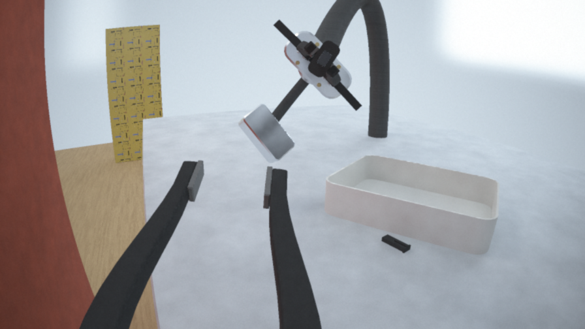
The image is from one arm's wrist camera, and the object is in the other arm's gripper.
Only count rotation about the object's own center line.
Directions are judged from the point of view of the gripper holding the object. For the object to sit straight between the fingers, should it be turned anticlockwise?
Yes
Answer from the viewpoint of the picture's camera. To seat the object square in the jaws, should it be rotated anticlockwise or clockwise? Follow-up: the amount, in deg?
Clockwise, 13 deg
